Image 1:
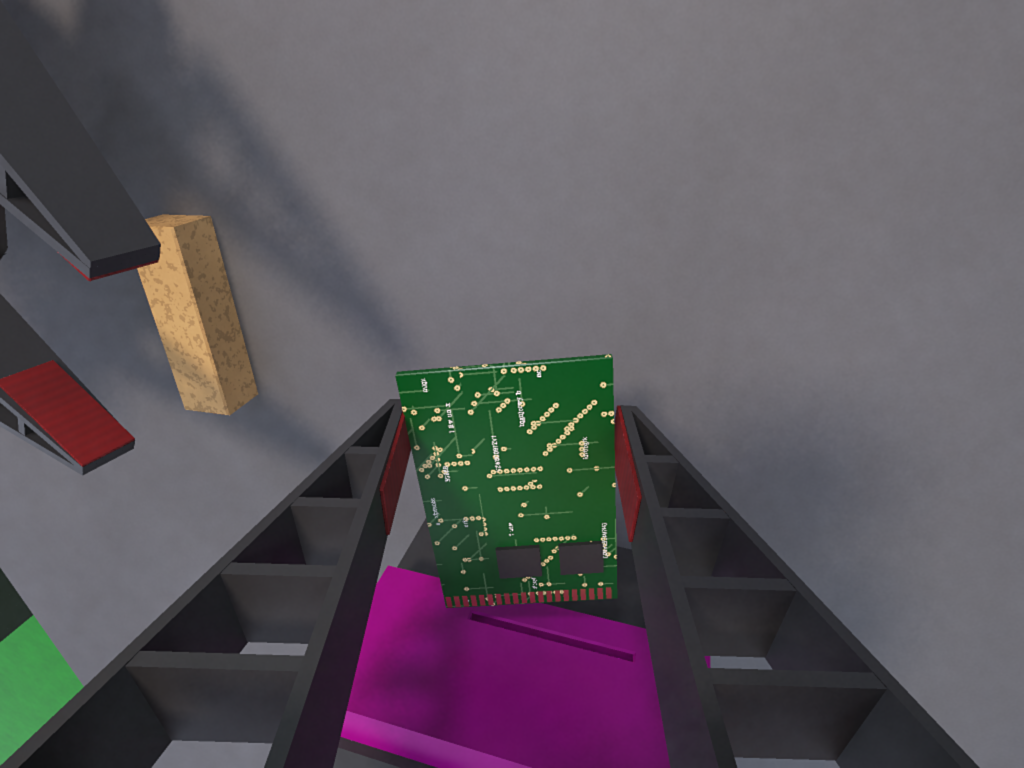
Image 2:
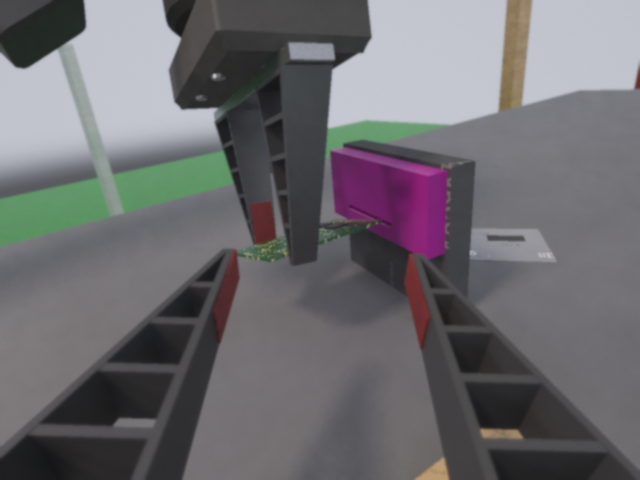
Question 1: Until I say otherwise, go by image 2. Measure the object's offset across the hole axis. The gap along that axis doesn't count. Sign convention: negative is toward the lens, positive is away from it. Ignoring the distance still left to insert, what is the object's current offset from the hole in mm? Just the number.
-5.3

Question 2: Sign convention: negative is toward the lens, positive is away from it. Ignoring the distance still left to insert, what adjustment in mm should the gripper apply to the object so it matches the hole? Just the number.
5.3

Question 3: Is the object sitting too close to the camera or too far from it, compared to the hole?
Too close

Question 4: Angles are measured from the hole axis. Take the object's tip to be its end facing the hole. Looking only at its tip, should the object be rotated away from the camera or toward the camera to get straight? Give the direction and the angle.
Toward the camera, 8°

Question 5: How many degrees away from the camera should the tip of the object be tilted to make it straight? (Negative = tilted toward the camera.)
-8°

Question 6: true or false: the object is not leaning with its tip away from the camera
false

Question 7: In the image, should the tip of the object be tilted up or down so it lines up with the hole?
down

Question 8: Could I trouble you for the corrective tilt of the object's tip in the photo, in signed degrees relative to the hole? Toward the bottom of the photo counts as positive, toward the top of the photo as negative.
+2°

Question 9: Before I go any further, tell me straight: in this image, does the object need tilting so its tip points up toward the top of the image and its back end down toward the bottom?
No

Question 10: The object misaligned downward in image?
Yes

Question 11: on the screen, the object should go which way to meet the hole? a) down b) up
b

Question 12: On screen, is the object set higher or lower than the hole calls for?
lower

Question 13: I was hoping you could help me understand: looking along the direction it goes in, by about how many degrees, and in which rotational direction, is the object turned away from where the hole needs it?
14° counterclockwise
